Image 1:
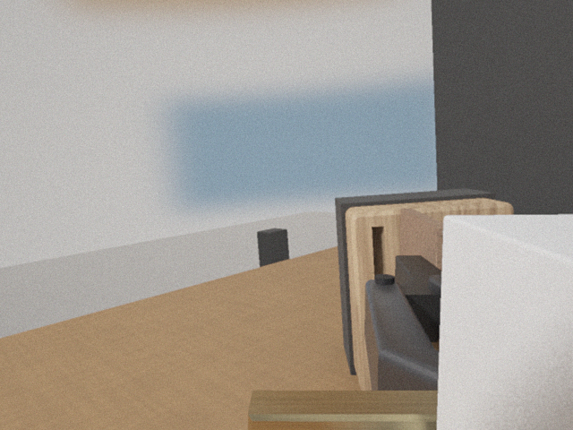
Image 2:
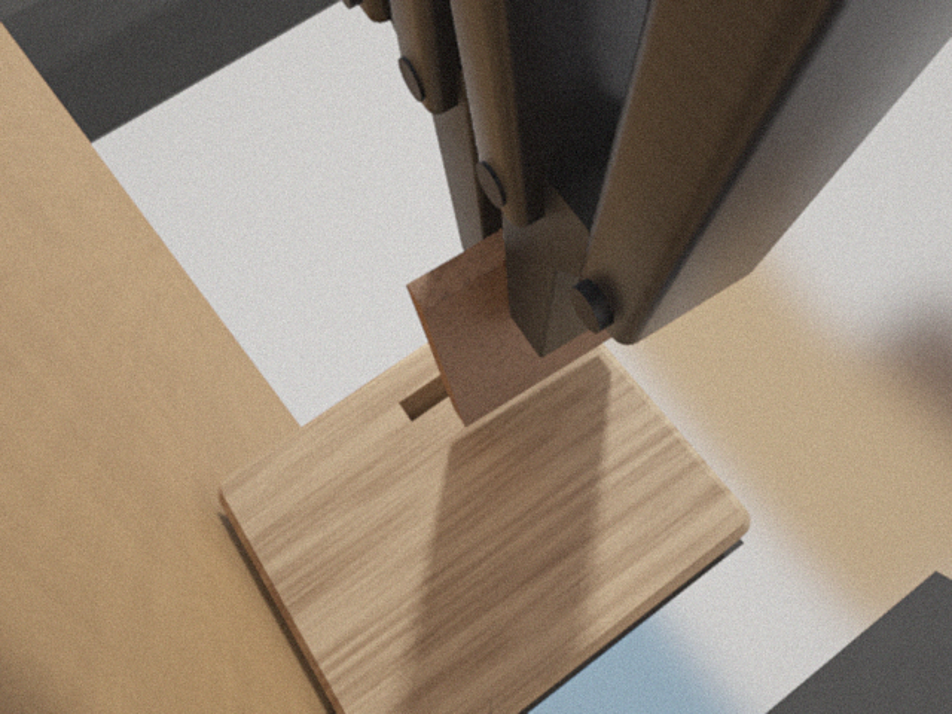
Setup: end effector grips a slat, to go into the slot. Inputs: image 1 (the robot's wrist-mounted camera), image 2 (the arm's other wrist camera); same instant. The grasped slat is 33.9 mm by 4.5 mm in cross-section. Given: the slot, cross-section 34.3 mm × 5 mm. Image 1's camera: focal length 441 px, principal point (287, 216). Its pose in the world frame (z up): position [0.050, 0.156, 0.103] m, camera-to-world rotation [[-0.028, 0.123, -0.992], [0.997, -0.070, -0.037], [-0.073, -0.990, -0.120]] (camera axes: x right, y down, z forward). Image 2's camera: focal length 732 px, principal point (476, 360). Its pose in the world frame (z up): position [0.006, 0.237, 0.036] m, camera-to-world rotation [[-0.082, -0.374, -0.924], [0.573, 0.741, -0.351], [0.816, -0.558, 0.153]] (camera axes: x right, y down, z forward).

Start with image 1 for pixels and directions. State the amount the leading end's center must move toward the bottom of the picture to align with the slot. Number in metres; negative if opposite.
0.008

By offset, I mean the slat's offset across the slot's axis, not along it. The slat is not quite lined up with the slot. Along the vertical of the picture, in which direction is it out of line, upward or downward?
Upward

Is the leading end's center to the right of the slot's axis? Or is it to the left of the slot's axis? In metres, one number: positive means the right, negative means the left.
0.009

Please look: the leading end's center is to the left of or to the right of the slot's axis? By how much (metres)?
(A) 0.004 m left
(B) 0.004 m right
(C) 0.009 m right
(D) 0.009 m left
C

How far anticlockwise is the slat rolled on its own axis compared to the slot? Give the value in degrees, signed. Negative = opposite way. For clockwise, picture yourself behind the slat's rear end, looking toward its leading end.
-4

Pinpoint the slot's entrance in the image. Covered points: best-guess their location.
(379, 267)

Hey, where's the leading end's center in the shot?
(405, 250)

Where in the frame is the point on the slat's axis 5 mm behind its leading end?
(408, 253)

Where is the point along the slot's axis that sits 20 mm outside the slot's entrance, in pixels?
(389, 280)

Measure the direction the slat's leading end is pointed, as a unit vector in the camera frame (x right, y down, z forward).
[0.04, -0.13, 0.99]

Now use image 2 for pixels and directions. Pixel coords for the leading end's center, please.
(535, 372)

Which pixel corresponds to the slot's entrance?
(476, 363)

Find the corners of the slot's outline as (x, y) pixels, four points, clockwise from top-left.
(397, 402), (538, 307), (553, 325), (411, 422)

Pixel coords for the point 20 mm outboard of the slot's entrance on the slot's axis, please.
(466, 320)

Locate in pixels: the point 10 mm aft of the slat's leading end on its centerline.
(534, 351)

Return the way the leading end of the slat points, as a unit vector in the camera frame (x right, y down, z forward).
[0.10, 0.38, 0.92]

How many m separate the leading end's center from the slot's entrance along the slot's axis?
0.004 m

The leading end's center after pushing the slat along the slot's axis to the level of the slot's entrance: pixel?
(535, 379)

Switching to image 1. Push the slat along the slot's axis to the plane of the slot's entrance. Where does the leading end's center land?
(402, 248)
